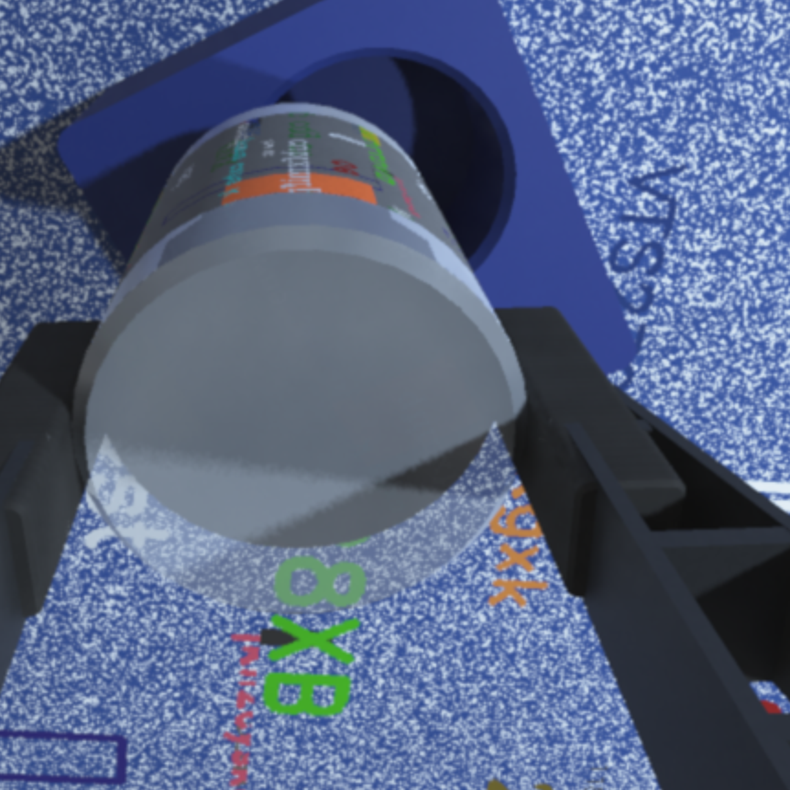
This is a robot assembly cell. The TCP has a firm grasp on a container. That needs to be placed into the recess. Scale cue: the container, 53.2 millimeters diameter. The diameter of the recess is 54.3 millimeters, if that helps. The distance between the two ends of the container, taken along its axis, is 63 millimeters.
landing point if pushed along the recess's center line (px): (294, 213)
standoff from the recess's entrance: 11 mm
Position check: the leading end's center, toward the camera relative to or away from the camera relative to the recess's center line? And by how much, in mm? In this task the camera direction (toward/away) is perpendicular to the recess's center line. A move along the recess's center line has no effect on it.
away, 3 mm
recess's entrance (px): (375, 188)
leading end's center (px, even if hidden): (295, 235)
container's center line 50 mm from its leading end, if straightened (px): (299, 386)
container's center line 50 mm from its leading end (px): (299, 382)
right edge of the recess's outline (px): (506, 166)
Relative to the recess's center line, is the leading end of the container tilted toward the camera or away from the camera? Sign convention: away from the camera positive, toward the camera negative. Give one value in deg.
+1
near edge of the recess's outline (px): (356, 59)
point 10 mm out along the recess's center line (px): (381, 205)
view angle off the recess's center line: 21 degrees
